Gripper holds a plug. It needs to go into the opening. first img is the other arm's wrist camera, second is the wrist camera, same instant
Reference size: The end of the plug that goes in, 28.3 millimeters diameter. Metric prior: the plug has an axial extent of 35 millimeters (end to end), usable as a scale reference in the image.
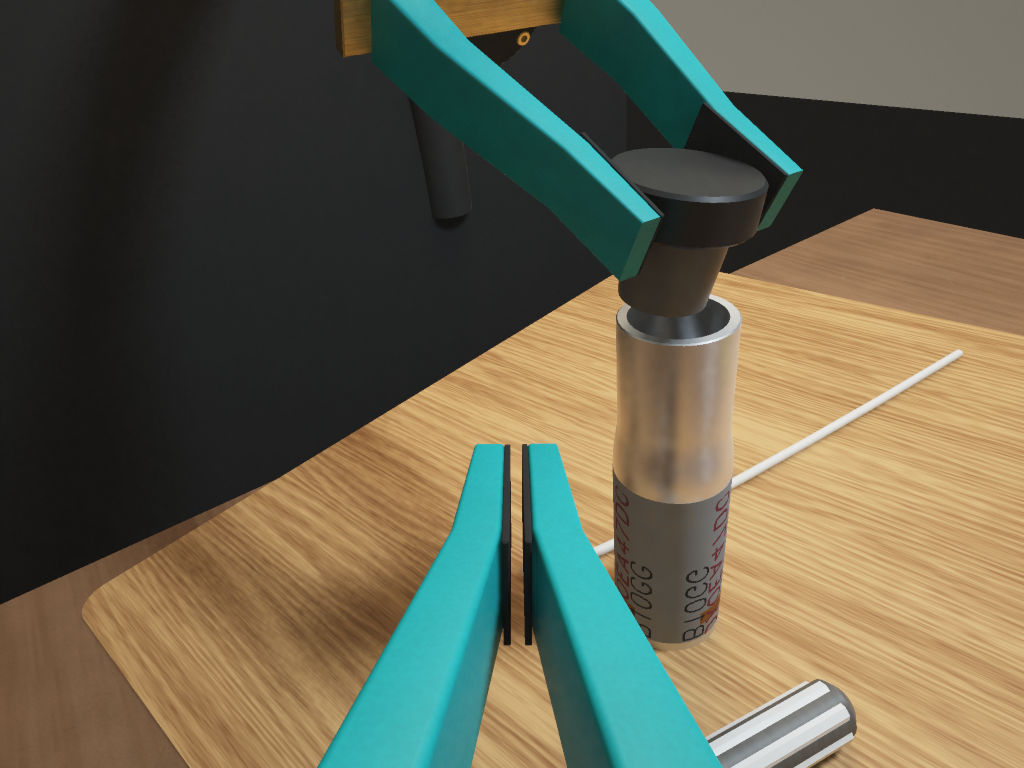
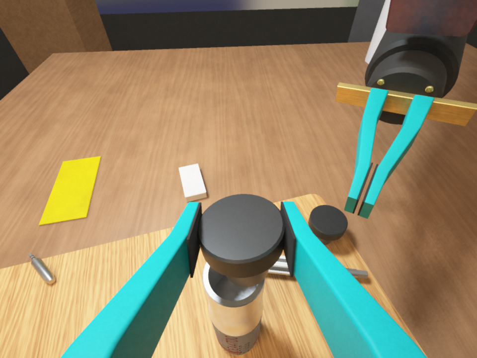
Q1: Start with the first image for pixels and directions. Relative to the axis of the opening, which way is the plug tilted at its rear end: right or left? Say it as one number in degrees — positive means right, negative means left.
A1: 9
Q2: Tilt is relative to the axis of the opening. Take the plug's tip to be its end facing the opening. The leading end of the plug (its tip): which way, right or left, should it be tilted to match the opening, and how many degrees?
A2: Right, 9°
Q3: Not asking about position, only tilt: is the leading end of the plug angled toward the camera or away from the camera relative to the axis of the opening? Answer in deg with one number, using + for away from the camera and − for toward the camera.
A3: 1
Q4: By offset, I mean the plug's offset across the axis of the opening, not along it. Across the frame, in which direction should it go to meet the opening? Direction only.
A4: right
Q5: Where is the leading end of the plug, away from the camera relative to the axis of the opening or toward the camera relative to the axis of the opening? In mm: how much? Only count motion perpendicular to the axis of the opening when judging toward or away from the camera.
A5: Toward, 5 mm
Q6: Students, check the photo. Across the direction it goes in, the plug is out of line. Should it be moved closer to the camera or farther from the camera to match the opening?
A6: Farther
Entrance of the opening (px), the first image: [677, 315]
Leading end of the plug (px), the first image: [661, 295]
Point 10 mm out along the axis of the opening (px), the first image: [678, 283]
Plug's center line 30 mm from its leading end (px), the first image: [683, 188]
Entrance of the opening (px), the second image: [233, 273]
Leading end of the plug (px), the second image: [246, 265]
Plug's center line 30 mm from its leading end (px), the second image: [240, 229]
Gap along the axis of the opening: 9 mm
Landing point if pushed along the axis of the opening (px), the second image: [246, 272]
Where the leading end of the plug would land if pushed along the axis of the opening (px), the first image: [661, 323]
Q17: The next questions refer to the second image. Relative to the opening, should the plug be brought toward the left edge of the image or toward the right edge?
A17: It should be brought toward the left edge.
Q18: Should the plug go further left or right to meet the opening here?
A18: left
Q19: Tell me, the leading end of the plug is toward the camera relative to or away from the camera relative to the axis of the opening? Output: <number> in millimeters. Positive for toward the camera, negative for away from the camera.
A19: -1
